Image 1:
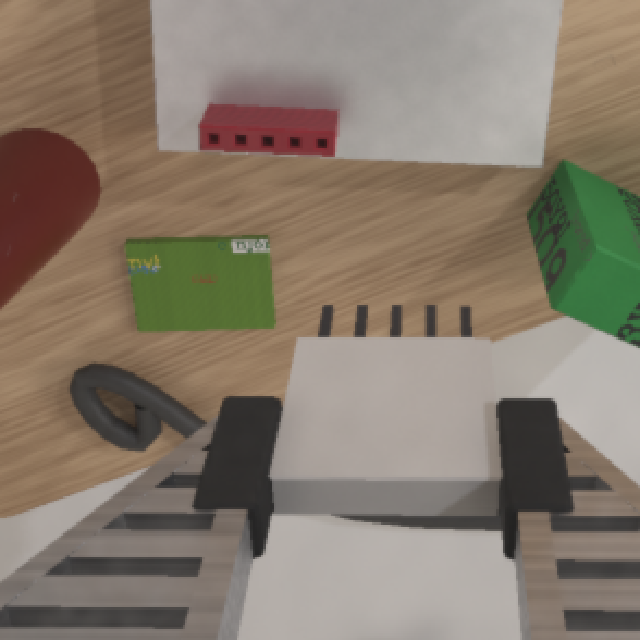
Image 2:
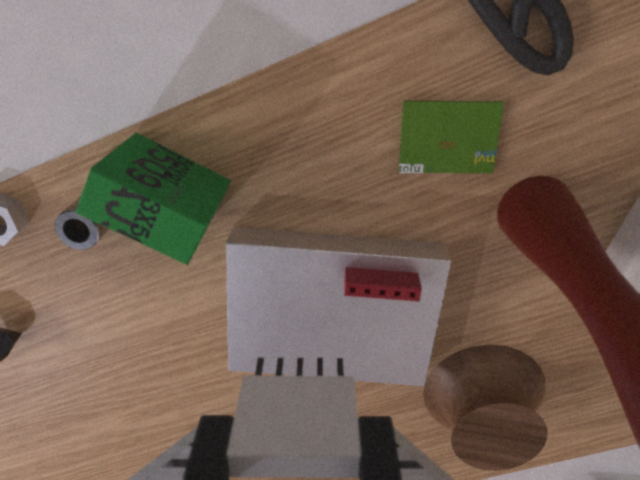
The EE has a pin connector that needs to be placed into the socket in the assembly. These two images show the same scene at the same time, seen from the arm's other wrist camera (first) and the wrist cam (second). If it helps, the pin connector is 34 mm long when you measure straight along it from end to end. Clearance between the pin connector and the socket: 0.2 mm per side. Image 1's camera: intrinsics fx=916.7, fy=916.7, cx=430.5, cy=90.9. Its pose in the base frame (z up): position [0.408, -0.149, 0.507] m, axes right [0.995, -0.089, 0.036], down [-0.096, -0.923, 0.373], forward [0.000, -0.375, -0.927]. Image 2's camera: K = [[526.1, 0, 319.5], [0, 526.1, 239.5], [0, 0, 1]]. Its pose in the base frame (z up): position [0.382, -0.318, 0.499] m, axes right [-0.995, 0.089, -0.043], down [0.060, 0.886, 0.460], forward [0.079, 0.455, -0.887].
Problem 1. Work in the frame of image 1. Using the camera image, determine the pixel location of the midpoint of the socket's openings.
[267, 141]
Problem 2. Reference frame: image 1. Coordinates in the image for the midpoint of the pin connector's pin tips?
[396, 309]
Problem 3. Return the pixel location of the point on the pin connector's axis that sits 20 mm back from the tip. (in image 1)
[391, 407]
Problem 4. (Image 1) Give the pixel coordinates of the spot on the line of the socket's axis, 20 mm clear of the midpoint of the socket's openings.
[251, 192]
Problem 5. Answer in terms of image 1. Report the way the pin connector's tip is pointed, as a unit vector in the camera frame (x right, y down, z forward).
[0.00, -0.42, 0.91]
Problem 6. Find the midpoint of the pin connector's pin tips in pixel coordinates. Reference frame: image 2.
[300, 360]
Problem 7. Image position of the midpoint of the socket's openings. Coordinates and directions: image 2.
[382, 292]
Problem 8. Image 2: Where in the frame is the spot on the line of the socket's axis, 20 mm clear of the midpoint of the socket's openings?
[387, 329]
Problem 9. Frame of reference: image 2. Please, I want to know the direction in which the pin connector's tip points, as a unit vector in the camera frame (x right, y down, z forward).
[0.00, -0.42, 0.91]
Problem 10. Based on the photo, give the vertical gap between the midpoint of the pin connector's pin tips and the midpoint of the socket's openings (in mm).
44
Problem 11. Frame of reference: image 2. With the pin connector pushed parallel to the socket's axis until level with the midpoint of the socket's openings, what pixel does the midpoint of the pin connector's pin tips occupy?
[310, 272]
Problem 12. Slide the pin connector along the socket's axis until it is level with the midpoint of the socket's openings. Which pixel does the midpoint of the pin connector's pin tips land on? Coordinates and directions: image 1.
[396, 174]
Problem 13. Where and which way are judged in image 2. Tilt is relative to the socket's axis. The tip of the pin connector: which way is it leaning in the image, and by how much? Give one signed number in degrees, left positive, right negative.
2°
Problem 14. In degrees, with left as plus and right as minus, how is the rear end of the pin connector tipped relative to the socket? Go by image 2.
-2°
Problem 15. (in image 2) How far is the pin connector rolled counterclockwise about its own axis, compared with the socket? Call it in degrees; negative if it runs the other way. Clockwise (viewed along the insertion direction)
4
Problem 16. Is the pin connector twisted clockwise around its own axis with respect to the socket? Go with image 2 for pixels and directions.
no
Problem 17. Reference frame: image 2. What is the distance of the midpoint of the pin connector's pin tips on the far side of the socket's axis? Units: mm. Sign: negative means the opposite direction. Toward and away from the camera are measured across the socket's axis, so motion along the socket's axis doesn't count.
-8
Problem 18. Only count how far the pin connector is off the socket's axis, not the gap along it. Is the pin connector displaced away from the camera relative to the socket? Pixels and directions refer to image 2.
No
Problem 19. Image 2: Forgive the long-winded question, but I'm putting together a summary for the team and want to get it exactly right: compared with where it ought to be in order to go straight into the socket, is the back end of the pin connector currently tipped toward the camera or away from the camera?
Toward
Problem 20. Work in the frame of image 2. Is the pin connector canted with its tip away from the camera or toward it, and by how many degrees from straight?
Tip away from the camera, 3°
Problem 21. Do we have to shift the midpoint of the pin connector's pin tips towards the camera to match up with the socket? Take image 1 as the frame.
yes
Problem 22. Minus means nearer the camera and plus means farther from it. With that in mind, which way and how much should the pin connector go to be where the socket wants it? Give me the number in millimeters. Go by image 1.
-3 mm
